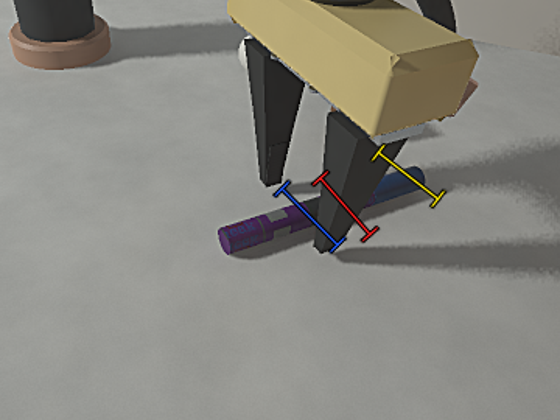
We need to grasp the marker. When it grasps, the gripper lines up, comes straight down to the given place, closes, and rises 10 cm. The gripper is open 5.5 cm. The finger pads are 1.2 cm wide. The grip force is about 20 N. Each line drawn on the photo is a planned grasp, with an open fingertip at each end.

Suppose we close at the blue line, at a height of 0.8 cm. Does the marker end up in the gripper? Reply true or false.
true
